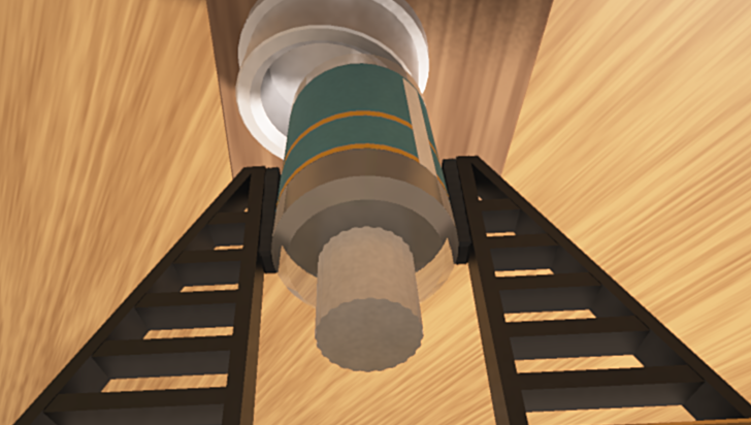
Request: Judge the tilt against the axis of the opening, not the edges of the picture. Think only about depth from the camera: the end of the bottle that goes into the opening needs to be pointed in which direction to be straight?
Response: Toward the camera
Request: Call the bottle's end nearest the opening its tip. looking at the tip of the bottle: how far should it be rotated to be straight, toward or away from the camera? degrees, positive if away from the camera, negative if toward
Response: -11.7°
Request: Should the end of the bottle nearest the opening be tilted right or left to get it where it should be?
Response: right
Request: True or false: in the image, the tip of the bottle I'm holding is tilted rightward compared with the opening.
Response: False
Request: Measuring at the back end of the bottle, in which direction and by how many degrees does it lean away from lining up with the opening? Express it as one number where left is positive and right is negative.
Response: -3.5°
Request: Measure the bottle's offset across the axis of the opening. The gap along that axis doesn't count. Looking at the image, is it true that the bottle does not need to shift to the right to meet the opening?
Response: Yes
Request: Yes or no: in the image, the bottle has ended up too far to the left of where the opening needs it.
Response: No
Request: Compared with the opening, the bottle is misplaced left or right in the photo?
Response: Right
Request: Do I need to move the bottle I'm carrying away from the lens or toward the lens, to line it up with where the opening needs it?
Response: I need to move it away from the lens.
